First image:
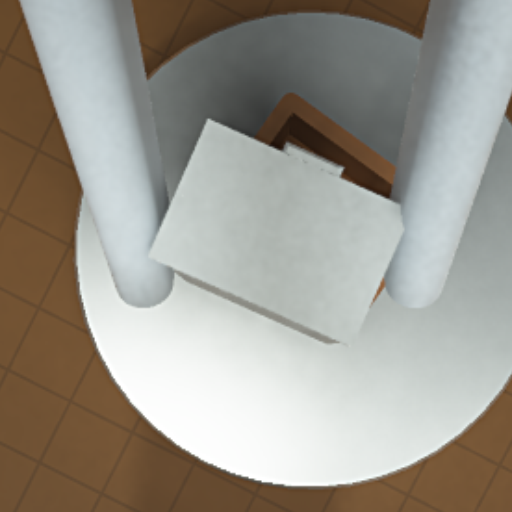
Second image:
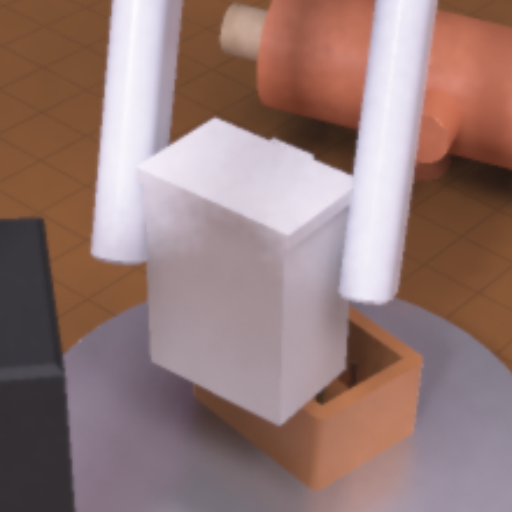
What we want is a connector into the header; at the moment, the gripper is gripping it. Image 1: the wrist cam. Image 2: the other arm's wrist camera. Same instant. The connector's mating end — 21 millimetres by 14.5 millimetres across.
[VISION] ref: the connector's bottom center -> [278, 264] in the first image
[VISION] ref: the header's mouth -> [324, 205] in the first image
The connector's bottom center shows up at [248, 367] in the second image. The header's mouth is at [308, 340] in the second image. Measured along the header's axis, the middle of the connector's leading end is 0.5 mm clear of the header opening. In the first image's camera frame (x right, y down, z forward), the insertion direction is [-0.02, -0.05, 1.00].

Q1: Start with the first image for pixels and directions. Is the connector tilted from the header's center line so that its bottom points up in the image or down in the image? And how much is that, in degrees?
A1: 1° down

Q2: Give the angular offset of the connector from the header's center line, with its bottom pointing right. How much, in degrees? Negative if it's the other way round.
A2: 1

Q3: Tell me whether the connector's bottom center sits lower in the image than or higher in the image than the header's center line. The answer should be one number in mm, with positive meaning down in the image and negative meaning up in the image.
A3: 8.1

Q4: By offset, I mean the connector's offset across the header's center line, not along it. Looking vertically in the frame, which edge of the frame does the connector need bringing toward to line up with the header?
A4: The top edge

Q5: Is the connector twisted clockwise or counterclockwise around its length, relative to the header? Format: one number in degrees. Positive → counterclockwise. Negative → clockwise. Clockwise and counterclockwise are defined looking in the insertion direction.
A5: 11

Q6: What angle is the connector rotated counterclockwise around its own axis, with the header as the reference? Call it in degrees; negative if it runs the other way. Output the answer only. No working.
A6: 11

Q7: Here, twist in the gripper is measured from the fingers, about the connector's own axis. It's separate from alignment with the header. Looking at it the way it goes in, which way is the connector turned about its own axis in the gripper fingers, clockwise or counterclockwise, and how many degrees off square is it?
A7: 24° clockwise

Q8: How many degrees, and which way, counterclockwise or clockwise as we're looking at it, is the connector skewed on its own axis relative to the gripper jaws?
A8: 24 degrees clockwise
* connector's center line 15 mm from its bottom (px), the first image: [279, 251]
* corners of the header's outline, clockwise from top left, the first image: [292, 112], [421, 206], [356, 297], [227, 204]
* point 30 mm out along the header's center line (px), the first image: [349, 157]
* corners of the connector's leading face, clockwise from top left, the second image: [151, 363], [220, 310], [345, 370], [279, 427]
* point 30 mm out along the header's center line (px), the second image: [320, 152]
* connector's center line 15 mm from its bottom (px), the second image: [249, 274]
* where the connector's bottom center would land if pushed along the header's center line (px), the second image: [248, 369]
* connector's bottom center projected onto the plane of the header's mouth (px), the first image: [278, 264]

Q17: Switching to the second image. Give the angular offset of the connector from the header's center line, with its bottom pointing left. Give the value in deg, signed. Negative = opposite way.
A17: -1
